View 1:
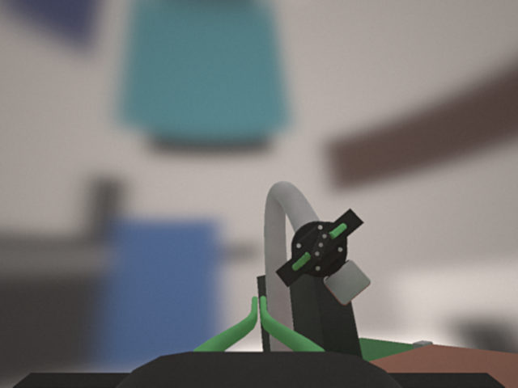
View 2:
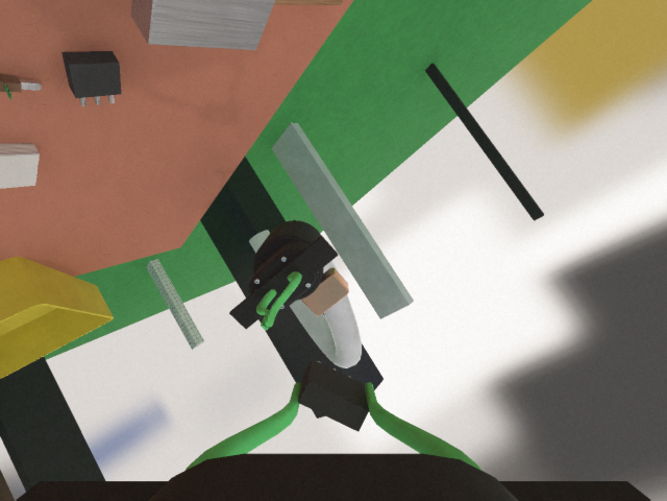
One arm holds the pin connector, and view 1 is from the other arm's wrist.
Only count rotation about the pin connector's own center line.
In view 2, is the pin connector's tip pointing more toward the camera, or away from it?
Away
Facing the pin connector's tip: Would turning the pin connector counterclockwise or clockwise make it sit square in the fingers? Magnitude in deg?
26° clockwise
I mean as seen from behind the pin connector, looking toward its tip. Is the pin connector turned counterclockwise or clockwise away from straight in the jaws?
Clockwise
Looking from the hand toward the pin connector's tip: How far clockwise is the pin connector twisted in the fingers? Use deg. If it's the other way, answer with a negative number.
26
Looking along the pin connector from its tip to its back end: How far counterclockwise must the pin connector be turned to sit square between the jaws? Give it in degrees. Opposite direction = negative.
-26
